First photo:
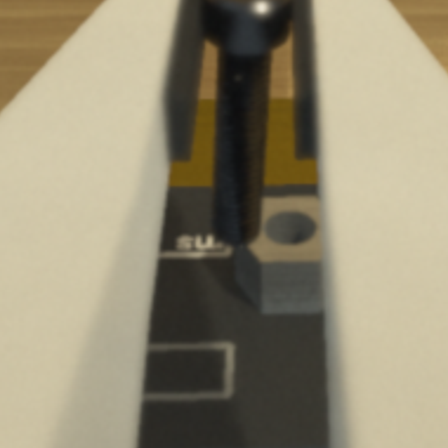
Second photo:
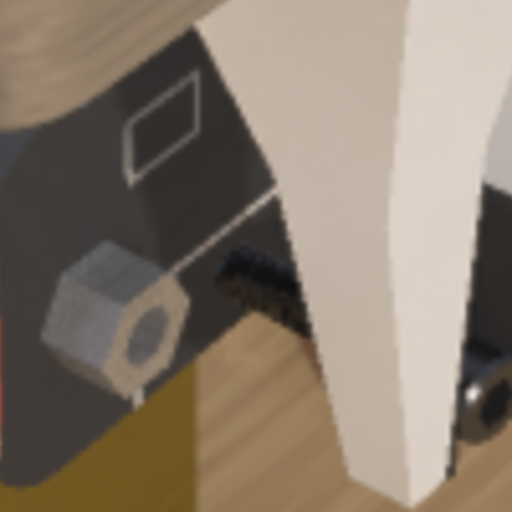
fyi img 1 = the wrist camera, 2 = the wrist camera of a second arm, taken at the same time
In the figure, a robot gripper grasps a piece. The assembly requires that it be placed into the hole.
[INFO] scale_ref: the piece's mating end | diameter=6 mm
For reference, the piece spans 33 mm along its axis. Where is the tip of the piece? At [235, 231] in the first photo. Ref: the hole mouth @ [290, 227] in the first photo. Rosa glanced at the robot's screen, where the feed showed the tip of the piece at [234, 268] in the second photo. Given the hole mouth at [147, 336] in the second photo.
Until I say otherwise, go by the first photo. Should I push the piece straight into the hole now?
No. Swing the piece's back end 4° to the left and 4° further from the camera, pivoting on its tip. Move the piece 7 mm to the right and 8 mm further from the camera. Then push it straight in.
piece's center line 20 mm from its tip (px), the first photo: [242, 91]
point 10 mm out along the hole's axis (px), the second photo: [224, 376]
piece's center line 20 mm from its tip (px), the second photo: [387, 347]
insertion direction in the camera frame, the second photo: [-0.76, -0.36, 0.54]
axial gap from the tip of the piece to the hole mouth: 6 mm
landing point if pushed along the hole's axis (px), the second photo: [185, 244]
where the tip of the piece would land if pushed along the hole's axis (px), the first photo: [237, 272]
